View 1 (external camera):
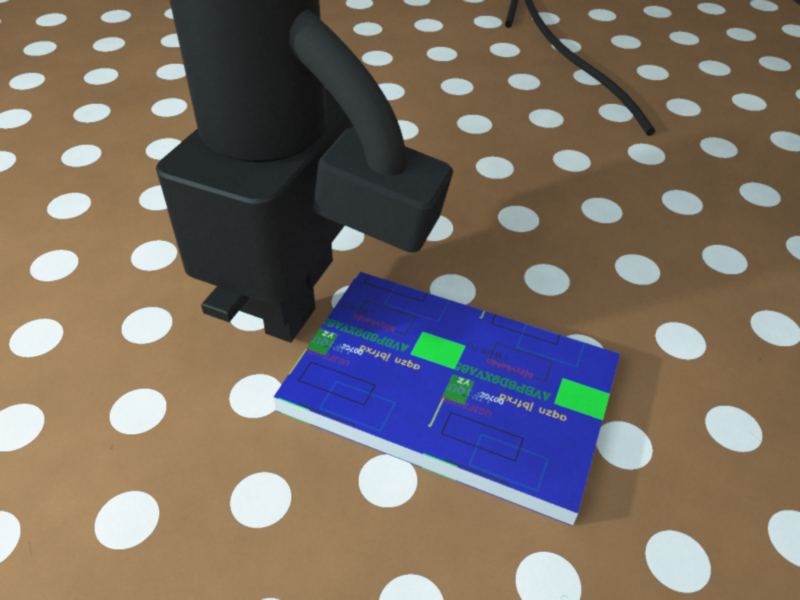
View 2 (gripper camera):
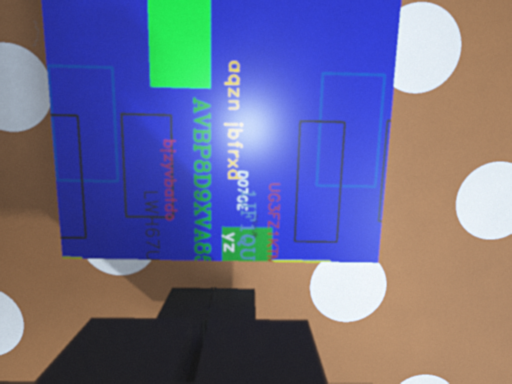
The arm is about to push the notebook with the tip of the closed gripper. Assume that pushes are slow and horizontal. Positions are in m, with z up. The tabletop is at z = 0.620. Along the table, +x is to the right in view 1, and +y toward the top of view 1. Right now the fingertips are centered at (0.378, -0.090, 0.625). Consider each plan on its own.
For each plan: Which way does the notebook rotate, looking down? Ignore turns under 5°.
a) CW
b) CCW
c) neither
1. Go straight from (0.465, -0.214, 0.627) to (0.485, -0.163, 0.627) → b
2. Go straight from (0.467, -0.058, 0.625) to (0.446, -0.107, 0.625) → b
